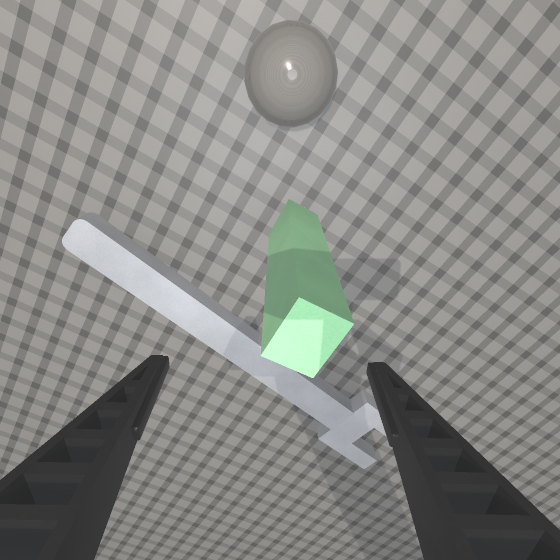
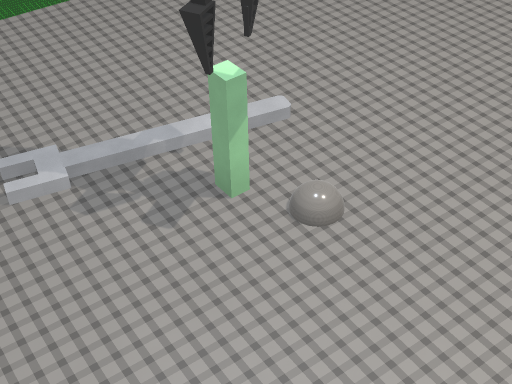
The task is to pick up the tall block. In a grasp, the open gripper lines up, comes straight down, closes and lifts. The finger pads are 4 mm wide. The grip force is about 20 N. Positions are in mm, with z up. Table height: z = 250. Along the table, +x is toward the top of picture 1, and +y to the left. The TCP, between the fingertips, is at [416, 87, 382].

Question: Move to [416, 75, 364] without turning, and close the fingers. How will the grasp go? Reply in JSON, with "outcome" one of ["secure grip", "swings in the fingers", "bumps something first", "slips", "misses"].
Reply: {"outcome": "secure grip"}
